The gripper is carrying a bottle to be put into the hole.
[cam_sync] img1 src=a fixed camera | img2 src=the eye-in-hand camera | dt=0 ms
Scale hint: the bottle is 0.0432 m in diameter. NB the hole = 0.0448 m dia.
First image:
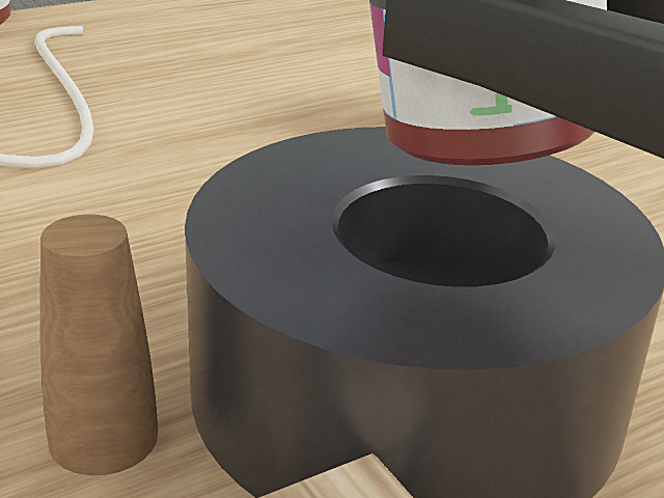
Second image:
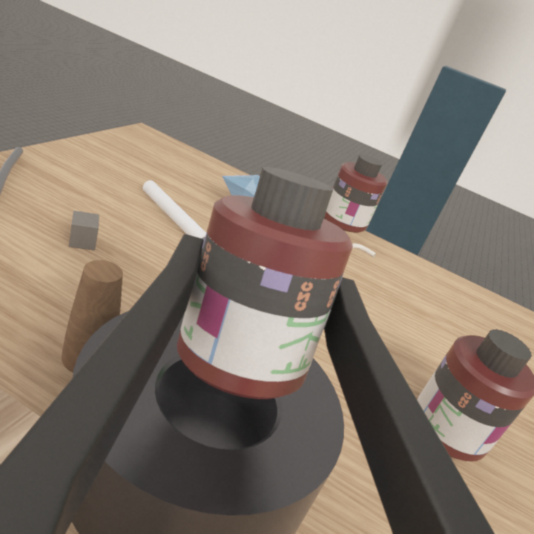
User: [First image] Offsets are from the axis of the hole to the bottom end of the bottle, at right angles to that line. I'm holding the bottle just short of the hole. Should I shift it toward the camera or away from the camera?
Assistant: I should shift it away from the camera.
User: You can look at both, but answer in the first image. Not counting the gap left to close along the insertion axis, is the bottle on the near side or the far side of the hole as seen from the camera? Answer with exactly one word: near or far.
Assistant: near
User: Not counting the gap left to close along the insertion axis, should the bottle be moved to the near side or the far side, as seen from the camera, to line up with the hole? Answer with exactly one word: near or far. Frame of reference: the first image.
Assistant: far
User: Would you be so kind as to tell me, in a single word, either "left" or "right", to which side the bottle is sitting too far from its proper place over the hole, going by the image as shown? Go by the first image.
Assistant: right
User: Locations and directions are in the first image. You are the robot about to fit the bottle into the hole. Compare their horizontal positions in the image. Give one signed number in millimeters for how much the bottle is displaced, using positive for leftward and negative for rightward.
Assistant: -8 mm
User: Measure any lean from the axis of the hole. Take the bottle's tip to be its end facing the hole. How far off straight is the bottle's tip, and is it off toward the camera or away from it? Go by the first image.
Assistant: 4°, toward the camera
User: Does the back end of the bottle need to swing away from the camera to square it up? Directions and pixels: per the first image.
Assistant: No
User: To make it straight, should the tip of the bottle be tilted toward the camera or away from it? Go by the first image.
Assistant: The tip should be tilted 4° away from the camera.
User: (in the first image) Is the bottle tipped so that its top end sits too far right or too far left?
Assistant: left
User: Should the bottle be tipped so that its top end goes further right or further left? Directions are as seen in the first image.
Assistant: right
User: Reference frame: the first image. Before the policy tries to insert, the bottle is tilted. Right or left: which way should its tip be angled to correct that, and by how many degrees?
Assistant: Left, 12 degrees
